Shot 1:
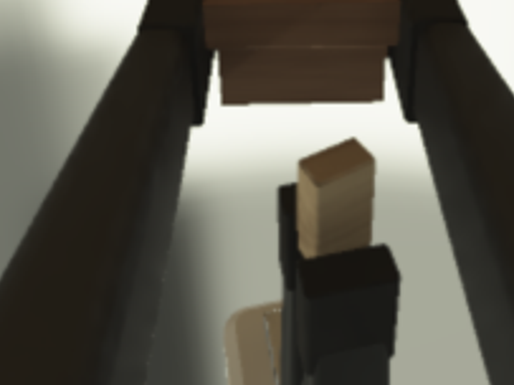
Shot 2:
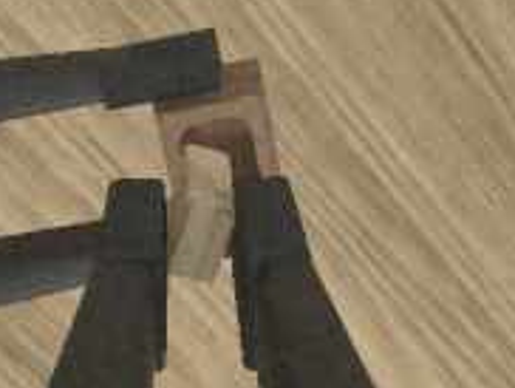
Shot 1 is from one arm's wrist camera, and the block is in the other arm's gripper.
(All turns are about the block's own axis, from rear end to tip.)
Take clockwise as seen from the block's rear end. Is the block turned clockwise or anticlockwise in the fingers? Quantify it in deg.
clockwise, 17°
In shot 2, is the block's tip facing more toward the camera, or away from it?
away
